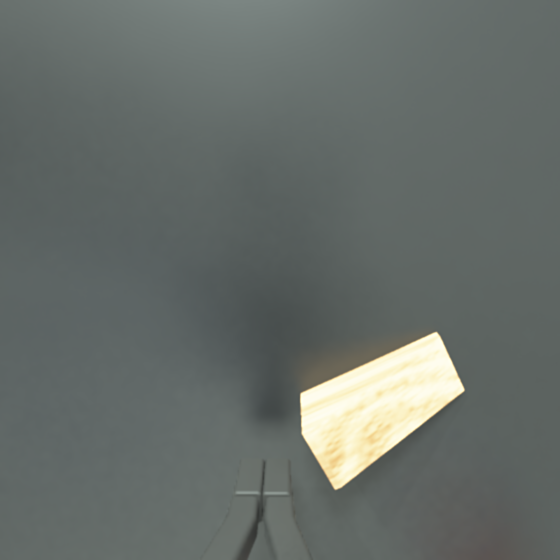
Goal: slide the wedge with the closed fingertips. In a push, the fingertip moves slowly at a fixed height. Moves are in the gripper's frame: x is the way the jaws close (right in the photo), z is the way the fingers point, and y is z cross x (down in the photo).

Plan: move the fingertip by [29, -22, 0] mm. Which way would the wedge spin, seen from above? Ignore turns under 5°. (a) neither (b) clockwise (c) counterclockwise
b

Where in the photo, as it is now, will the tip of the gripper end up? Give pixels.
[347, 419]
